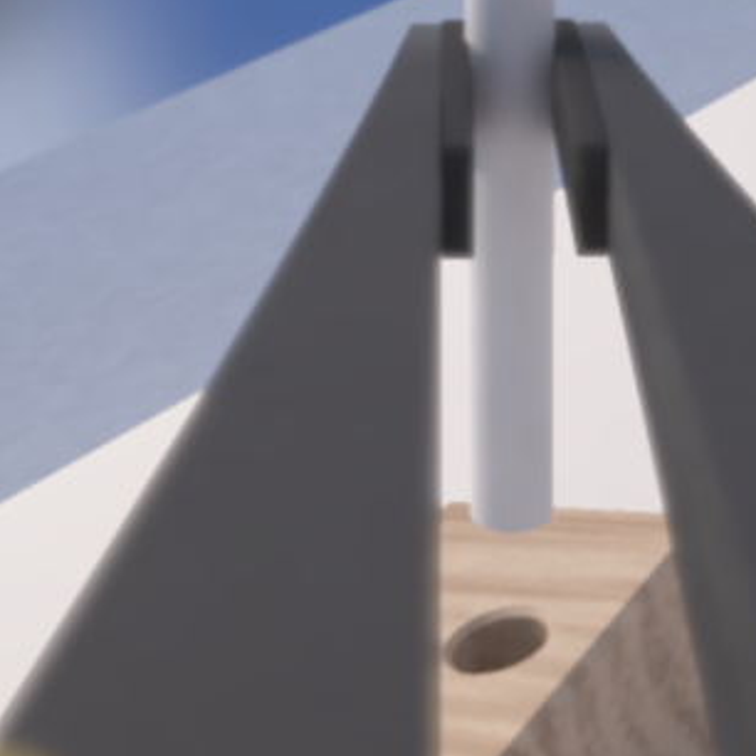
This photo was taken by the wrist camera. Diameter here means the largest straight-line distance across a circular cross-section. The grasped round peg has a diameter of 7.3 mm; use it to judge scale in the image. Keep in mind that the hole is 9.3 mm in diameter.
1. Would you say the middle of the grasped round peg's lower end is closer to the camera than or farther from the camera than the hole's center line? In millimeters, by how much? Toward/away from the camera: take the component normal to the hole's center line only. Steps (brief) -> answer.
Tip at [511, 511], hole at [498, 639]
Gap along the axis ≈ 13.2 mm
Pushed straight in, it lands at [551, 640]
Its miss has a component of 19.4 px closer to the camera
Scale that way ≈ 5.72 px/mm
Offset = 19.4 / 5.72 = 3.4 mm
Answer: Closer, 3.4 mm
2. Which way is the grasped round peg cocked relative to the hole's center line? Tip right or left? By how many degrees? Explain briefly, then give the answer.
Tip at [511, 511]
30 mm back along its center line: [510, 191]
If it were straight, that would be at [415, 200]
The difference has a component of 92.4 px right
At about 11.84 px/mm, that's 92.4 / 11.84 = 7.8 mm
Its upper end leans asin(7.8 / 30) = 15° that way, so its tip points left
Answer: Left, 15°
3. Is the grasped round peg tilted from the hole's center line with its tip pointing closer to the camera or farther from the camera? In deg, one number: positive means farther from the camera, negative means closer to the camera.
5
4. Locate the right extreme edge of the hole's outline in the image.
[546, 622]
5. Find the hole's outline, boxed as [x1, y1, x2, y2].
[449, 609, 546, 670]
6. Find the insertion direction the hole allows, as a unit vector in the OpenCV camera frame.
[0.27, 0.94, 0.21]
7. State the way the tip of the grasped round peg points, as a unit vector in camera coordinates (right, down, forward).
[0.00, 0.97, 0.25]
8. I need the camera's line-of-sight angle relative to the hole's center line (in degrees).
60°
